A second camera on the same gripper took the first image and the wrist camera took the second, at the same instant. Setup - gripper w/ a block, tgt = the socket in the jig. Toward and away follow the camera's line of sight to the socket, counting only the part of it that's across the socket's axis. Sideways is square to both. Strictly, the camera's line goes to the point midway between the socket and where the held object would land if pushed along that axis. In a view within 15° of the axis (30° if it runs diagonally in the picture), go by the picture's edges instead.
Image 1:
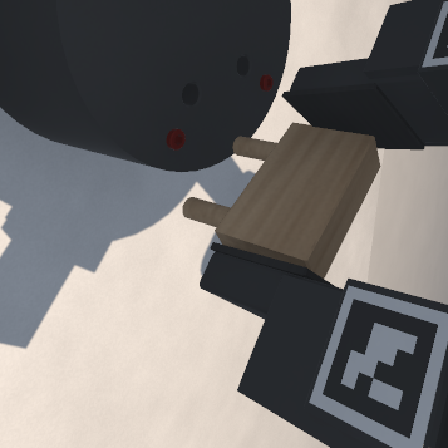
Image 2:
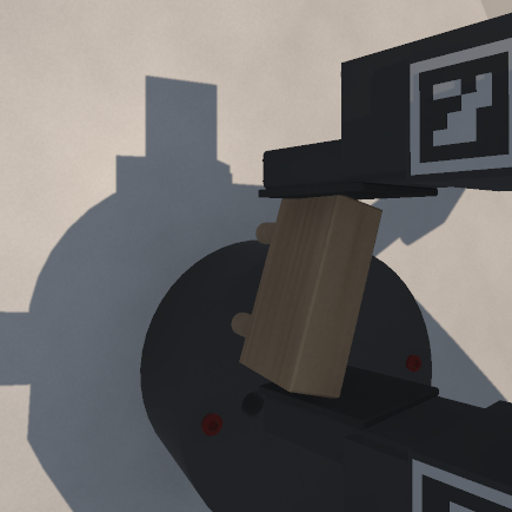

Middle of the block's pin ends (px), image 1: (214,174)
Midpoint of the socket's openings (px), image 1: (219,79)
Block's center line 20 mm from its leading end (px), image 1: (280,190)
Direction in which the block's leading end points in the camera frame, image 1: [-0.84, -0.13, 0.53]
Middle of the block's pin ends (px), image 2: (252,277)
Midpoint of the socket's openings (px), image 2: (274,364)
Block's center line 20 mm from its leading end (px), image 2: (293,286)
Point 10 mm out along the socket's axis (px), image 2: (293,374)
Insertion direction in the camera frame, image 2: [-0.50, 0.01, 0.87]
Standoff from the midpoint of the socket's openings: 5.6 mm
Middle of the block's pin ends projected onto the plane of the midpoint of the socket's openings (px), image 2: (243,275)
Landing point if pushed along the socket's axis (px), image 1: (197,170)
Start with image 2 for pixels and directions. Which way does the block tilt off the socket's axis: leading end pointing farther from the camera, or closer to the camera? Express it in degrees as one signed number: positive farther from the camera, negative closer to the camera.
0
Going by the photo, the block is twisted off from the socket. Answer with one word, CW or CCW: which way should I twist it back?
CW
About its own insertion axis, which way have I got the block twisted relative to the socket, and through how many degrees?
Counterclockwise, through 16 degrees.
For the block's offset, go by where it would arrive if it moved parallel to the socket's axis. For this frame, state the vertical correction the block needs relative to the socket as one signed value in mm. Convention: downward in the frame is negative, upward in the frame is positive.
-17.5 mm
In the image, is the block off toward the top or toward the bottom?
Top
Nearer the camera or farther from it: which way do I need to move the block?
Farther from it.
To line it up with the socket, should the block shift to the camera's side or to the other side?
the other side
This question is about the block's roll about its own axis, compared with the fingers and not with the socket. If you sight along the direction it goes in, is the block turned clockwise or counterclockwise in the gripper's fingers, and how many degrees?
Clockwise, 17 degrees
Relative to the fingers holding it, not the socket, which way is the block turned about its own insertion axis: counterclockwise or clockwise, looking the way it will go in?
Clockwise
